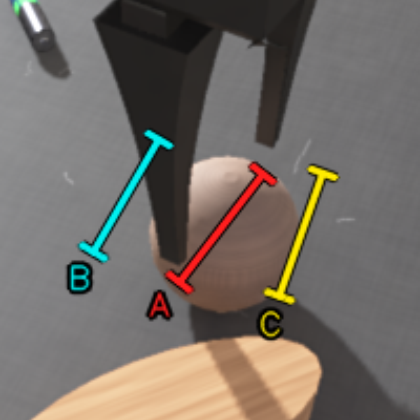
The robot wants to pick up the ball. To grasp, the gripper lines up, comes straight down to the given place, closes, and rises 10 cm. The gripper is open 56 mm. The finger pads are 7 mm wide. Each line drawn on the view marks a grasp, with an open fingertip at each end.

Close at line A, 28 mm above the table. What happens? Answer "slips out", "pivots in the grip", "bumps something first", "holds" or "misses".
holds
